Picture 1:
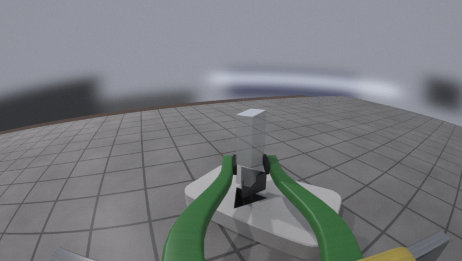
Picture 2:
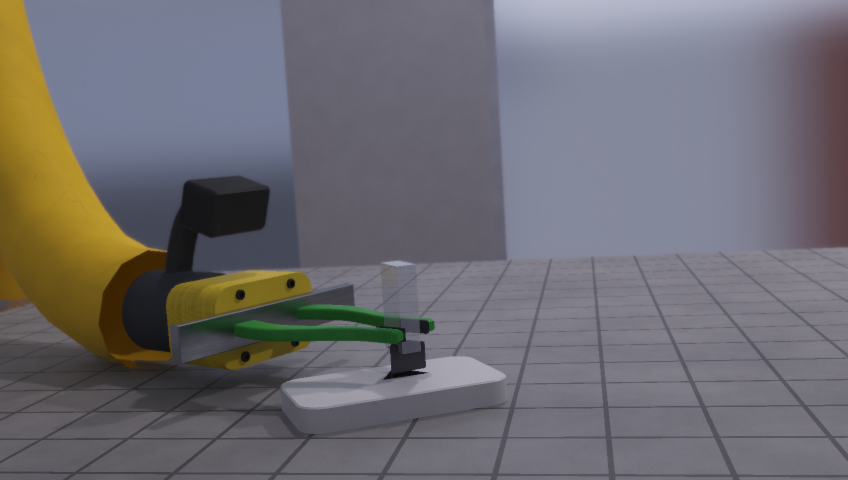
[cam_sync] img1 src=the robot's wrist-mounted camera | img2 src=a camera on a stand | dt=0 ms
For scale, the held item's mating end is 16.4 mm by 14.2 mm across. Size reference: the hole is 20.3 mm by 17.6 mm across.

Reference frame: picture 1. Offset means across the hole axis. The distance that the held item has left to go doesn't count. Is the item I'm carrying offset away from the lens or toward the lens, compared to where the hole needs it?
It's offset away from the lens.
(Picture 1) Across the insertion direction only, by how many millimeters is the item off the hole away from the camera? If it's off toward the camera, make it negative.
+3.3 mm
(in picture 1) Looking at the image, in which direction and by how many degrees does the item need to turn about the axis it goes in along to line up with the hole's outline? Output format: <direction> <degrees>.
clockwise 6
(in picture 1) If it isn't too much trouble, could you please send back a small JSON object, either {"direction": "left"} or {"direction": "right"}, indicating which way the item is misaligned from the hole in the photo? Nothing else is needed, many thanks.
{"direction": "right"}
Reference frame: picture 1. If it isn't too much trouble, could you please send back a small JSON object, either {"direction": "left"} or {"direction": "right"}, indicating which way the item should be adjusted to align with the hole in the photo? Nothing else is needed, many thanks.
{"direction": "left"}
